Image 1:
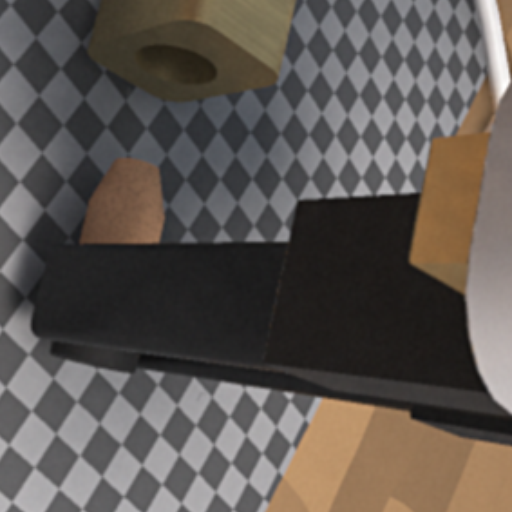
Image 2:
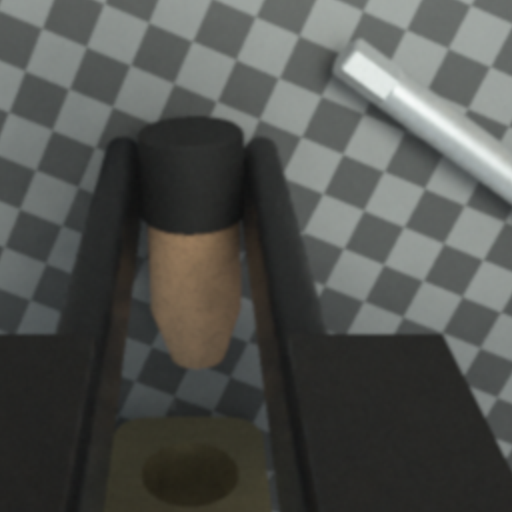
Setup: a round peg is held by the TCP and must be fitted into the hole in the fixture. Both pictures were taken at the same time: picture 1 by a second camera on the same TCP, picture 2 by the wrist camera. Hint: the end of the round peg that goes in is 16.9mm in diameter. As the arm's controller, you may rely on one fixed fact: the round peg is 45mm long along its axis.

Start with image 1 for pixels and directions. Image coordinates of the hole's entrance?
[175, 65]

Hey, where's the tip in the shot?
[136, 165]

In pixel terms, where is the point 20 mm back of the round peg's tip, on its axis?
[117, 252]

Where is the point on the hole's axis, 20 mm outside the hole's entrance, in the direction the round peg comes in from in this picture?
[155, 148]

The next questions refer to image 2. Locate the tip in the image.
[197, 354]

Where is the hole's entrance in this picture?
[190, 473]

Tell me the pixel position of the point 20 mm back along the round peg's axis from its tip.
[194, 258]

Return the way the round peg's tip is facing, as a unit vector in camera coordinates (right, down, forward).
[0.03, 0.96, 0.28]

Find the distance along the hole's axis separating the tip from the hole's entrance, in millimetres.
24.4

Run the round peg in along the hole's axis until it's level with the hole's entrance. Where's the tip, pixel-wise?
[197, 463]

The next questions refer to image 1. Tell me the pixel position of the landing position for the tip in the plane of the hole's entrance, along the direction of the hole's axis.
[161, 64]

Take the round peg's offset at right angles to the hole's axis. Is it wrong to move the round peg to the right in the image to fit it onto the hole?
No

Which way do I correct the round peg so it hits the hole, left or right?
right

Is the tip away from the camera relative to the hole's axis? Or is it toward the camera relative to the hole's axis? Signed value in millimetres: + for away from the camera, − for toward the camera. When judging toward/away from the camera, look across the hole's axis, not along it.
1.4

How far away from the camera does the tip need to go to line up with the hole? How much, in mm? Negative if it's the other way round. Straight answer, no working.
-1.4

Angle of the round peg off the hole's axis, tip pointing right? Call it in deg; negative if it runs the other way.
-1

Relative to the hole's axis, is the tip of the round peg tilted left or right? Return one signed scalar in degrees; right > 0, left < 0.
-1

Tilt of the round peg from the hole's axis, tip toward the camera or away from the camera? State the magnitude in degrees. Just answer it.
1° toward
